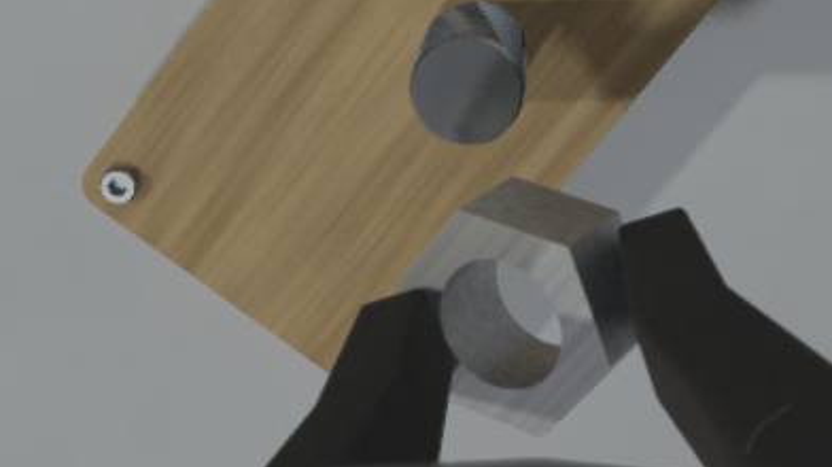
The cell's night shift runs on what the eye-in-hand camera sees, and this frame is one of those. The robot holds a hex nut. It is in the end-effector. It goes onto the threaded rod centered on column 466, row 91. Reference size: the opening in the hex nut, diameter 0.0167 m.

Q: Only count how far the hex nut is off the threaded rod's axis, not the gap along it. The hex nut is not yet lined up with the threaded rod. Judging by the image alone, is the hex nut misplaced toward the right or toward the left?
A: Toward the right

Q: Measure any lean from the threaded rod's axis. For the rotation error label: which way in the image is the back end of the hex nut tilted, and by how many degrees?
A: Left, 28°

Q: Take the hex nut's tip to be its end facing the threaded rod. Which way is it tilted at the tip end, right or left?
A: right

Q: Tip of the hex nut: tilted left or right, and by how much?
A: Right by 28°

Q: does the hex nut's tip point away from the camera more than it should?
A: no

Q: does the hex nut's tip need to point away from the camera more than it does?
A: yes

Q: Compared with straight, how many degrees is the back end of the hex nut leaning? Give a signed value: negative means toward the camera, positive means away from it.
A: +5°

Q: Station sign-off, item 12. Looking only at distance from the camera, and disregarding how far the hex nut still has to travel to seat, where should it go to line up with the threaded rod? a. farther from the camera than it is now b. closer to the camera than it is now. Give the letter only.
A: b

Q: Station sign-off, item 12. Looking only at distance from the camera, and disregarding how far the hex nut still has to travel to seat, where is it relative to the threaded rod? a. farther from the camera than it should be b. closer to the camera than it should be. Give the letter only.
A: a

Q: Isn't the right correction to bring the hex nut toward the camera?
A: Yes
